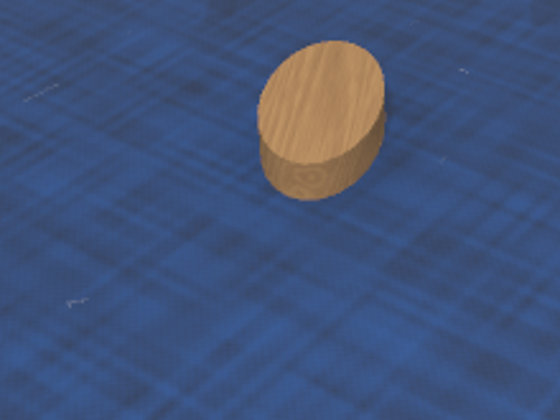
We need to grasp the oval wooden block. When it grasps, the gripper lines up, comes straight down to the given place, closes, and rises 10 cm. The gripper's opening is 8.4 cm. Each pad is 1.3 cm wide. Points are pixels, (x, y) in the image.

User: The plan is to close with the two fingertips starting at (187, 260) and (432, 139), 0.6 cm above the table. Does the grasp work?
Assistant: No
